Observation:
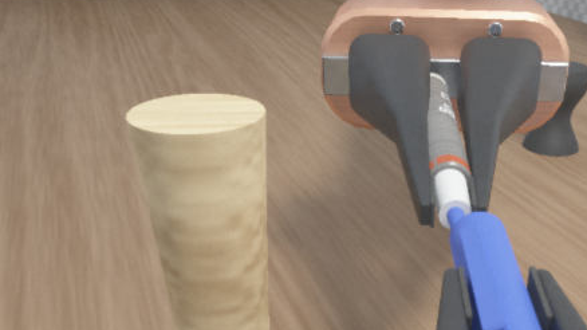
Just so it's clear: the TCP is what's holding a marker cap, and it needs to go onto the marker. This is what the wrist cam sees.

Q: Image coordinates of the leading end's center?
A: (477, 236)

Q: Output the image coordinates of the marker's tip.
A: (460, 238)

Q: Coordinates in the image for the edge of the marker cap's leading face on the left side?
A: (449, 242)

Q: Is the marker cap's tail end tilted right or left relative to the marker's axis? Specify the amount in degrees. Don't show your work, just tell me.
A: right, 1°

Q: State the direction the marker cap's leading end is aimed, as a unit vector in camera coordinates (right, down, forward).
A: [-0.04, -0.52, 0.85]
